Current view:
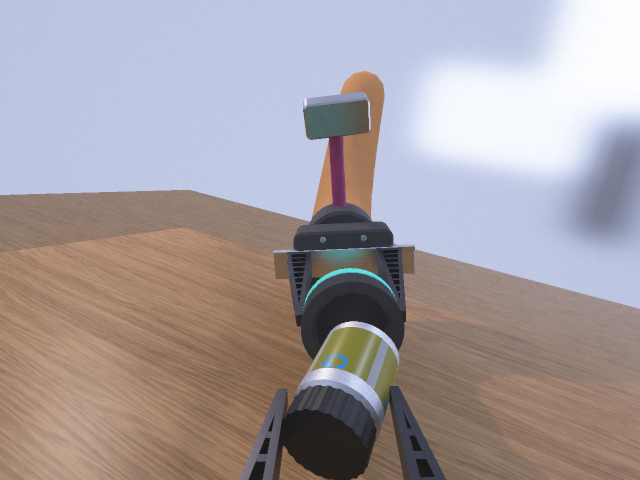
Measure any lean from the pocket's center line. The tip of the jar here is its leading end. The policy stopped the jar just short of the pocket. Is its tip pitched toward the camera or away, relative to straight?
Its tip is pitched toward the camera.
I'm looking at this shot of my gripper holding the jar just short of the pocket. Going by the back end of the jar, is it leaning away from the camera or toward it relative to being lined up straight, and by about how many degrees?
Away from the camera, 7°
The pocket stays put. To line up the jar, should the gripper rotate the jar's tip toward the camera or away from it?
Rotate the tip 7° away from the camera.
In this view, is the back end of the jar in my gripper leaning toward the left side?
Yes
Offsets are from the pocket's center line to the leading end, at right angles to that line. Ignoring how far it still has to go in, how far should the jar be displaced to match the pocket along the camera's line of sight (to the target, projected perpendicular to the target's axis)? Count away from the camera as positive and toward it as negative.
+1.7 mm
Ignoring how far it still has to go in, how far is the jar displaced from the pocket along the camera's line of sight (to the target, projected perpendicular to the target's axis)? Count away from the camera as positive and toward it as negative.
-1.7 mm
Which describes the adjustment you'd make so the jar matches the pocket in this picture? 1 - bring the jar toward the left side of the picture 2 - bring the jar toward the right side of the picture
1
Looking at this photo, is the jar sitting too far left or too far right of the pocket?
It's sitting too far right.
